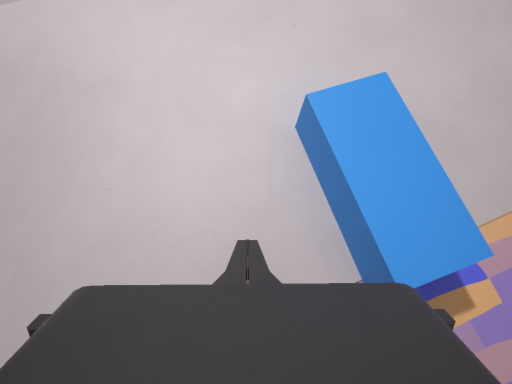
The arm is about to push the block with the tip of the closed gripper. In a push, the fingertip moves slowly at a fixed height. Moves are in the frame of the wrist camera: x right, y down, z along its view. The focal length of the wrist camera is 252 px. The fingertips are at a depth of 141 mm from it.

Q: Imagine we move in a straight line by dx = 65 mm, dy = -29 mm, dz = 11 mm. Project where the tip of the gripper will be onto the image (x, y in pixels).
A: (356, 192)

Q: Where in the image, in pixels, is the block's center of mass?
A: (375, 179)

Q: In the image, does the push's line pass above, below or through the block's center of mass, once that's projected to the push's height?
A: Through it

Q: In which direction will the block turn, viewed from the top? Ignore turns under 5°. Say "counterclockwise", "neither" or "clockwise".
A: neither

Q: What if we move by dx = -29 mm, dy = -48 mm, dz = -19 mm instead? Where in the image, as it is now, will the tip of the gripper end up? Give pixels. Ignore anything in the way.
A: (187, 153)
